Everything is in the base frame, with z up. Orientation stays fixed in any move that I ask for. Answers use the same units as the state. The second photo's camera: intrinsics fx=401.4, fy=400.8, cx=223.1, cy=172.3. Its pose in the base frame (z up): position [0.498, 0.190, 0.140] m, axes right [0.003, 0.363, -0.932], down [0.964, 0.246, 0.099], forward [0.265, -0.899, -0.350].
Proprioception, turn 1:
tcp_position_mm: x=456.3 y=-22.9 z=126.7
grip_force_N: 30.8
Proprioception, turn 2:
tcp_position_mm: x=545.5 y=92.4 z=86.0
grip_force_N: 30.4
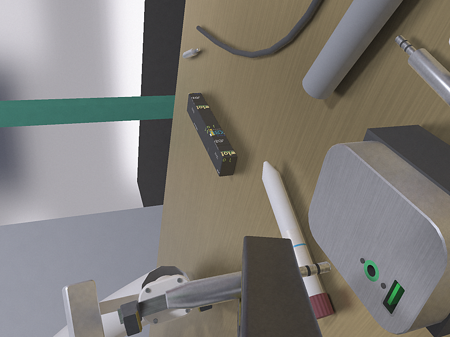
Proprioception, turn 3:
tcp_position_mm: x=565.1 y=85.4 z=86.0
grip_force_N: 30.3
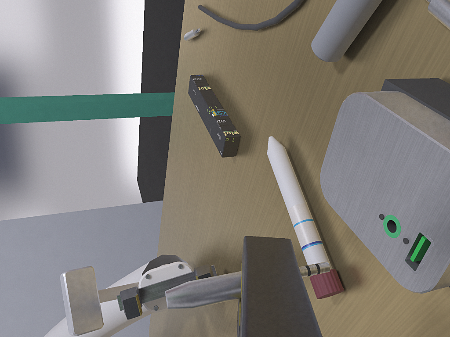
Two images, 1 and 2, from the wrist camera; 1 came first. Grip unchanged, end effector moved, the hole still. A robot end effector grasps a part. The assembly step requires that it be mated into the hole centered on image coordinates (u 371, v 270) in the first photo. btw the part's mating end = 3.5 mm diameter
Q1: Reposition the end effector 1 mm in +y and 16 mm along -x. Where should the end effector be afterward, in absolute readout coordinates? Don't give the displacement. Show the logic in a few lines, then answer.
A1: Now at x=565.1 y=85.4 z=86.0
Move by x=-16.0 y=1.0 z=0.0
x: 565.1 - 16.0 = 549.1
y: 85.4 + 1.0 = 86.4
z: 86.0 + 0.0 = 86.0
=> x=549.1 y=86.4 z=86.0

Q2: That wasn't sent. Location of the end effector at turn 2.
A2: x=545.5 y=92.4 z=86.0
